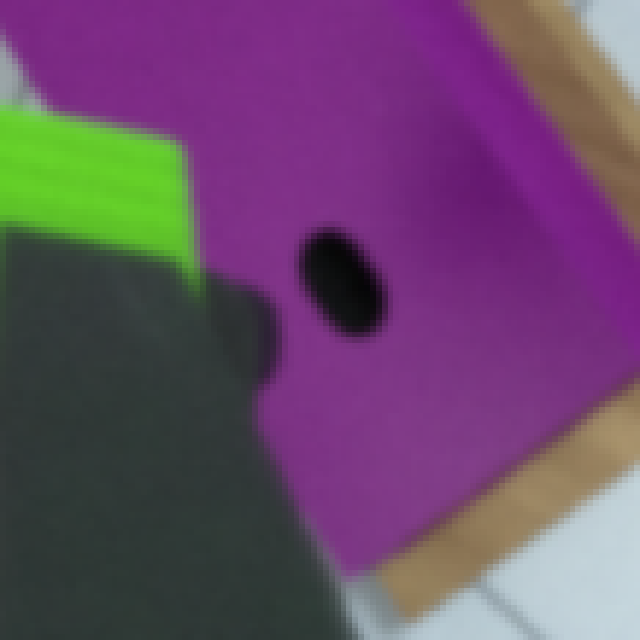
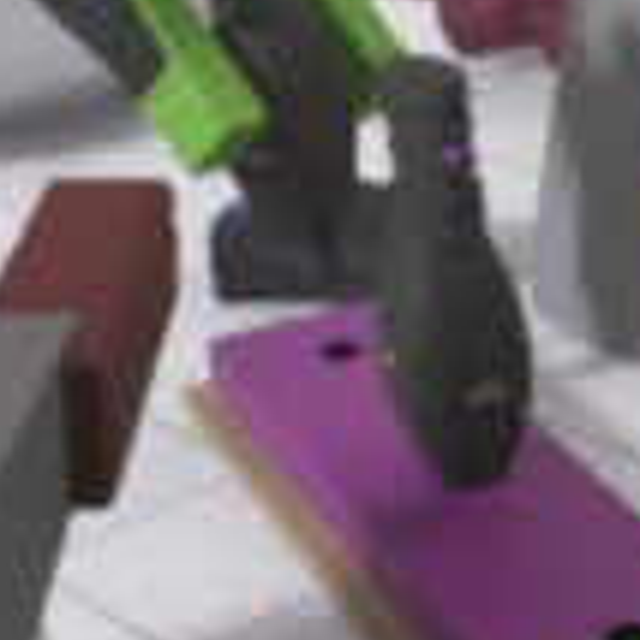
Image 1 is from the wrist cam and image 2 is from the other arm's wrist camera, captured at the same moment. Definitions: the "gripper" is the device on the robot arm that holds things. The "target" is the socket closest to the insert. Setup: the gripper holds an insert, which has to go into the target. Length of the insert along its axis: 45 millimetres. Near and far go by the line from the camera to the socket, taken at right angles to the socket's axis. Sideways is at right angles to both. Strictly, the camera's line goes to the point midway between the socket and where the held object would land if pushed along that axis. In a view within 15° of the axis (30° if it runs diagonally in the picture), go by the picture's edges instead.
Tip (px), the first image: [250, 332]
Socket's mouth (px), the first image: [342, 283]
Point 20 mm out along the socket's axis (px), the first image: [94, 379]
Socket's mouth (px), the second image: [341, 349]
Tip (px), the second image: [330, 275]
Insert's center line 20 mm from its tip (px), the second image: [280, 101]
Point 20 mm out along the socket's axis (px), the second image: [318, 176]
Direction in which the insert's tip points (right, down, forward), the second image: [0.25, 0.92, 0.31]
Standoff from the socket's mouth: 8.5 mm
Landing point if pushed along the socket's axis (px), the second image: [339, 348]
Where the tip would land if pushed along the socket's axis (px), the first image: [348, 293]

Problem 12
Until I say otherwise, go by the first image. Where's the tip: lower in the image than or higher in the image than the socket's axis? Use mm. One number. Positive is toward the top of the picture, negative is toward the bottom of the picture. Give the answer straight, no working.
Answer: -0.6

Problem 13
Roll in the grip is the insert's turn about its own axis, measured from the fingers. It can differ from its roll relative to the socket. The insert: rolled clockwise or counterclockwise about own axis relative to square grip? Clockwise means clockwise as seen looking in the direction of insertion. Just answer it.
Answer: Counterclockwise

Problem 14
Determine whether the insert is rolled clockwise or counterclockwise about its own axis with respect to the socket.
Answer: Clockwise

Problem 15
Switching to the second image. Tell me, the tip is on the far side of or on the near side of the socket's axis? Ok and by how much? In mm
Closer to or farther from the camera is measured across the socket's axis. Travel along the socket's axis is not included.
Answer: 0.6 mm to the far side
